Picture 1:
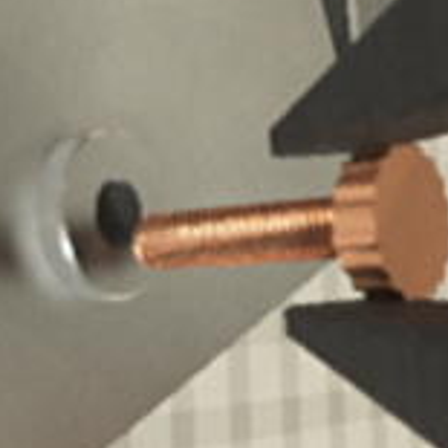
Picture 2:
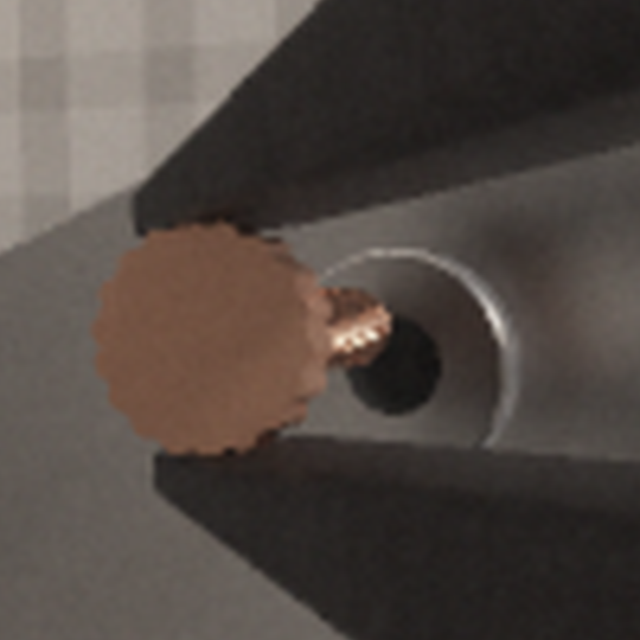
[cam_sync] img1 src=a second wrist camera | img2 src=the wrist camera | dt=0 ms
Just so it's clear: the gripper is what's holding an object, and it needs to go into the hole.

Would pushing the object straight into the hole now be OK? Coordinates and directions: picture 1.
No. Swing the object's rear end 2 degrees farther from the camera, pivoting on its tip. Shift the object 3.2 mm up in the image and 2.0 mm closer to the camera. Then slide it straight in.
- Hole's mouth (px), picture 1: (119, 213)
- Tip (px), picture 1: (151, 241)
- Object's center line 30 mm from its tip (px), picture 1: (404, 221)
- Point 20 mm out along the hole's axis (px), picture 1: (280, 197)
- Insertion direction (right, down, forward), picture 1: [-0.81, 0.12, 0.58]
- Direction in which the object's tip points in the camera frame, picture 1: [-0.78, 0.13, 0.61]
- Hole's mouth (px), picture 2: (392, 365)
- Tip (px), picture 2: (351, 326)
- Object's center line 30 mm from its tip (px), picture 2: (205, 338)
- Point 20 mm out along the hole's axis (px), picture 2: (297, 379)
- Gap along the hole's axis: 2.4 mm
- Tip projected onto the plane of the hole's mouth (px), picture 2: (362, 325)
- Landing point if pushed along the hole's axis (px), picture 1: (134, 242)
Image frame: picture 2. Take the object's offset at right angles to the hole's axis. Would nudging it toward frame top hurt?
Yes
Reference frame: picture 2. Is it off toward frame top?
Yes
